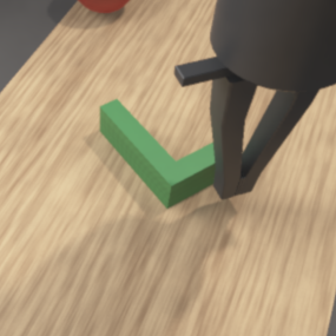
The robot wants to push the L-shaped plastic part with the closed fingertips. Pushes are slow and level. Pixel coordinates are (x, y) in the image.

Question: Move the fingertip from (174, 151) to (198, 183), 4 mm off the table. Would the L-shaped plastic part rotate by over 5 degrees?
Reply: Yes.
